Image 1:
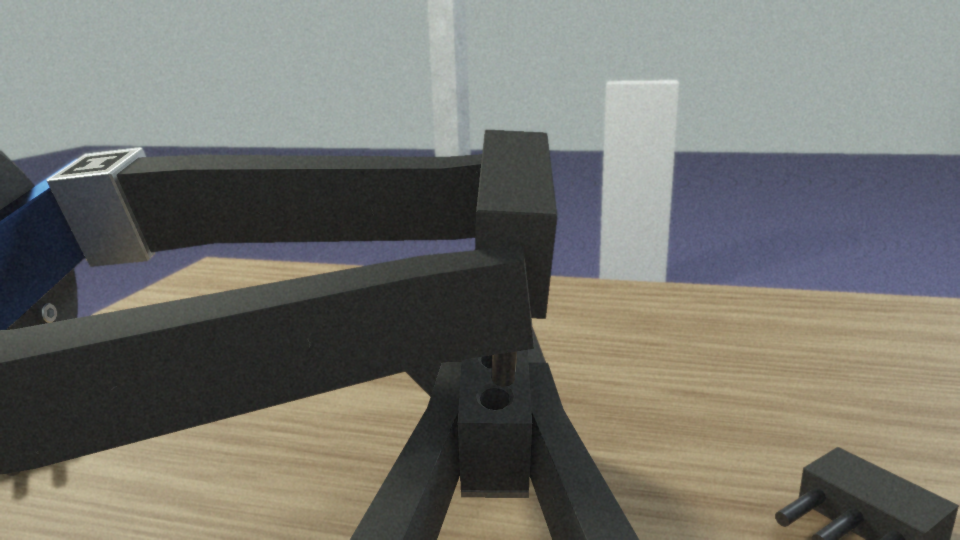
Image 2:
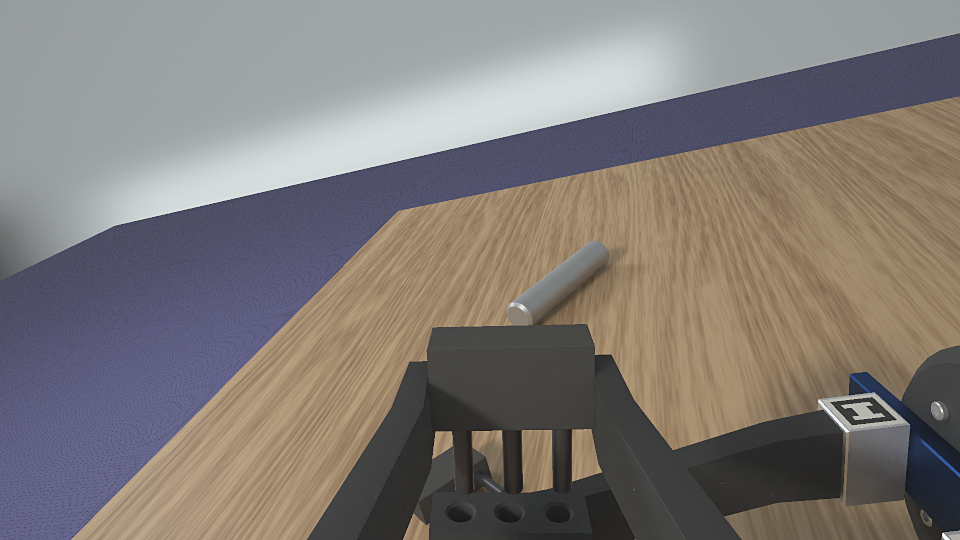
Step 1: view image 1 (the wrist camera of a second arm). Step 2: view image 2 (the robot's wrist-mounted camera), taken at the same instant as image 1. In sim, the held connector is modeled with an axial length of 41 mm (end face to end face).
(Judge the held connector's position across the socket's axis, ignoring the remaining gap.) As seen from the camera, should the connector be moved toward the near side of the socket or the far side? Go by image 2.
near
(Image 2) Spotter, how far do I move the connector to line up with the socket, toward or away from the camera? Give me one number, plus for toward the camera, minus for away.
+2 mm
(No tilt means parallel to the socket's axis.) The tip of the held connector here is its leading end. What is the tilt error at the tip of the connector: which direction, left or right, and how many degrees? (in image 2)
Right, 2.3°
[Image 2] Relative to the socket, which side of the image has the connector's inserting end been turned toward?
Right
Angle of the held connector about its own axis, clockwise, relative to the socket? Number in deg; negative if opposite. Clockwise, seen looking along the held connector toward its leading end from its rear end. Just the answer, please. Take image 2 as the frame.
1.3
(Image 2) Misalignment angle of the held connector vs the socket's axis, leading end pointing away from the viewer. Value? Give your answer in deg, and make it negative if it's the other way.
-2.7
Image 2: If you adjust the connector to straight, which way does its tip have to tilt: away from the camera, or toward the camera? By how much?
Away from the camera, 2.7 degrees
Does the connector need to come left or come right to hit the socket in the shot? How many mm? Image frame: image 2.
Left, 1 mm
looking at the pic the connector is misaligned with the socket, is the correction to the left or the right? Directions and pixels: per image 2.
to the left
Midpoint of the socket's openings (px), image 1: [495, 357]
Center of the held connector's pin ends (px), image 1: [503, 341]
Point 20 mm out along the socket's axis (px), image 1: [495, 283]
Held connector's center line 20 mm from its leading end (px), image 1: [509, 262]
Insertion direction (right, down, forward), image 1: [0.01, 0.83, 0.56]
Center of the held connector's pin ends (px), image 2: [513, 488]
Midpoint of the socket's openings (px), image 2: [509, 511]
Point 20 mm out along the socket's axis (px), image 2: [511, 442]
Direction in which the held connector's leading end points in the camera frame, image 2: [0.03, 0.96, 0.29]
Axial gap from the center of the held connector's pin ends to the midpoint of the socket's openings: 5 mm
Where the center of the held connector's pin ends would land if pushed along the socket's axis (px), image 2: [512, 506]
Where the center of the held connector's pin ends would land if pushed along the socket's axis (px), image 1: [503, 360]
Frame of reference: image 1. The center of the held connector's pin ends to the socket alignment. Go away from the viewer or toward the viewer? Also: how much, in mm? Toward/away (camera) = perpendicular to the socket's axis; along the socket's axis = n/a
1 mm away
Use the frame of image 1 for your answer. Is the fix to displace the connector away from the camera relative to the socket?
Yes
